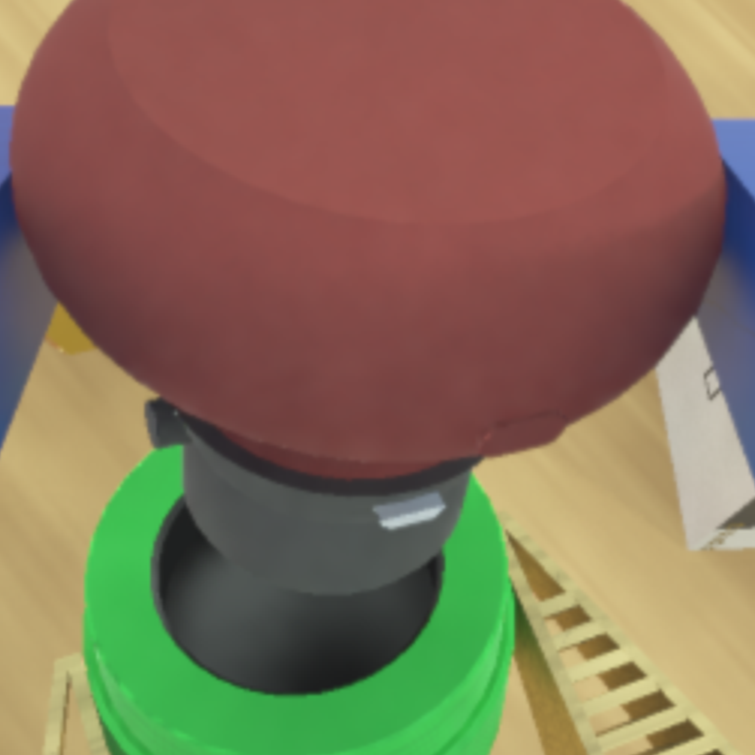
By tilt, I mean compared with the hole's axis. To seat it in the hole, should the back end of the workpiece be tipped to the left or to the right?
left

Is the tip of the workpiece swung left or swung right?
It's swung left.

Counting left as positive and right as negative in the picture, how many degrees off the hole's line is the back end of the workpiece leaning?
-6.8°

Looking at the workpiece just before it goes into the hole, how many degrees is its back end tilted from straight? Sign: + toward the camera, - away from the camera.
-3.7°

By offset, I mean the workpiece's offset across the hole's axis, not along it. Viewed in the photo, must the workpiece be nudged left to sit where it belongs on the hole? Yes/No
Yes

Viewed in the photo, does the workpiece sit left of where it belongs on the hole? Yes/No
No

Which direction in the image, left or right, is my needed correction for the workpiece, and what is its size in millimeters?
Left, 2.8 mm

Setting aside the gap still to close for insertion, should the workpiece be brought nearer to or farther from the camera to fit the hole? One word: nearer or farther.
nearer

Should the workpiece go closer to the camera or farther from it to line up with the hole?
Closer

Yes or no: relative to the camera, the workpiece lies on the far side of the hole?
Yes
